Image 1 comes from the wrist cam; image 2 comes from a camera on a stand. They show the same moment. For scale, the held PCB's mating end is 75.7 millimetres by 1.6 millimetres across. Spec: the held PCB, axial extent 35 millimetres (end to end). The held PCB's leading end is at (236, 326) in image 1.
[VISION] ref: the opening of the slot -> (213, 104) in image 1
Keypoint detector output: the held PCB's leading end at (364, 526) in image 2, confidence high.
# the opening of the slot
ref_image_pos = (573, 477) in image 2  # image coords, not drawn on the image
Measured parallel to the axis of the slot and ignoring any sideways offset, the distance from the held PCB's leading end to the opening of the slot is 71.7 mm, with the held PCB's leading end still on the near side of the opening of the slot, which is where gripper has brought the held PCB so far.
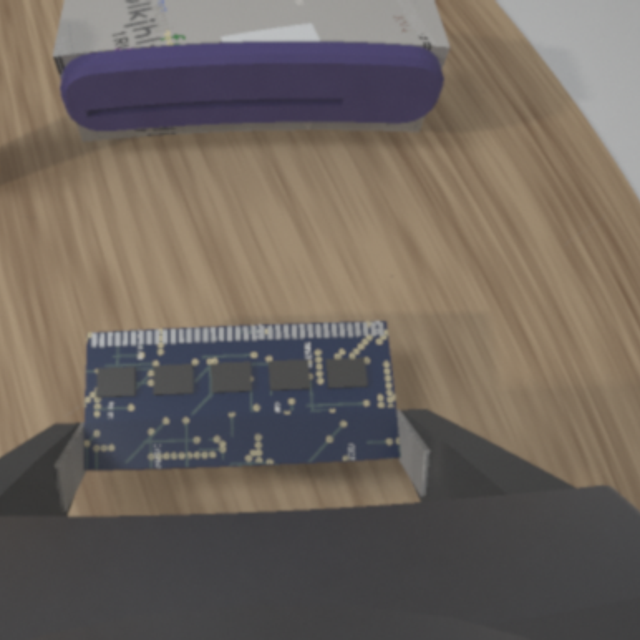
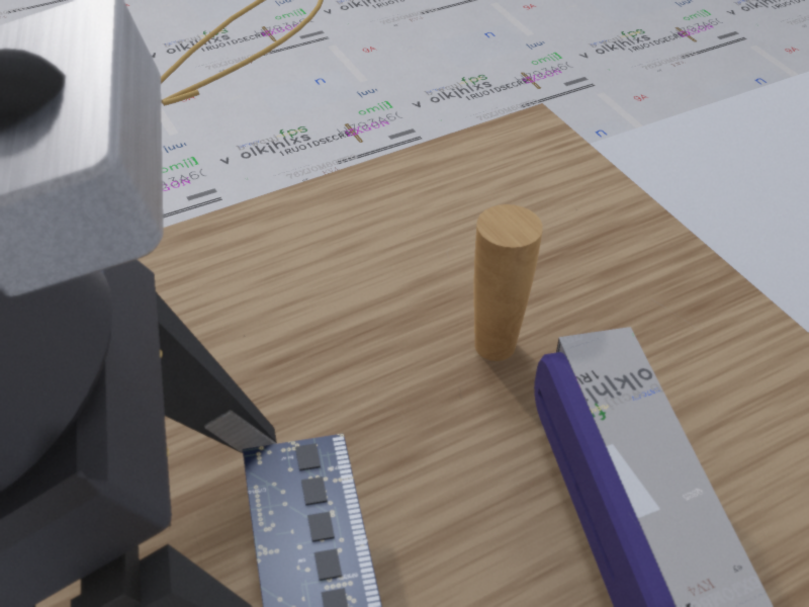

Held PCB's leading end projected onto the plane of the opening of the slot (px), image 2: (577, 490)
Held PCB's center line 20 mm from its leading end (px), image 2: (302, 537)
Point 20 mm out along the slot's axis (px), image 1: (214, 156)

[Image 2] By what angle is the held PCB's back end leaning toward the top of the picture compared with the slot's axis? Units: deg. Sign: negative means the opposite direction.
0
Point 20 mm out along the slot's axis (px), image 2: (515, 486)
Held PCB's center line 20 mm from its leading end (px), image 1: (239, 404)

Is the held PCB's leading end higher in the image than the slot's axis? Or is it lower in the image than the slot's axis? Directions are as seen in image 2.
Lower

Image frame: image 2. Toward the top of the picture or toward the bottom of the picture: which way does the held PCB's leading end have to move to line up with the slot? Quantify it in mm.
4.5 mm up

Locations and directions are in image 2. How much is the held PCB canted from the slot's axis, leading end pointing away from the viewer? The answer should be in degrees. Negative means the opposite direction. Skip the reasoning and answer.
0

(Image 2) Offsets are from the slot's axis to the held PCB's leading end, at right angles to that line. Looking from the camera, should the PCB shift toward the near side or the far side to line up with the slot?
Far side

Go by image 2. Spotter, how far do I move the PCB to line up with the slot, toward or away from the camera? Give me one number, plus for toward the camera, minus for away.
-1.3 mm
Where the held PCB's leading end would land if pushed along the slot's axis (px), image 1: (228, 106)

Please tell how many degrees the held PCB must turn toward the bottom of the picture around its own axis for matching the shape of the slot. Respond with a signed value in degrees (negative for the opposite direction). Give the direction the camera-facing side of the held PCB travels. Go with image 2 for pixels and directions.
0
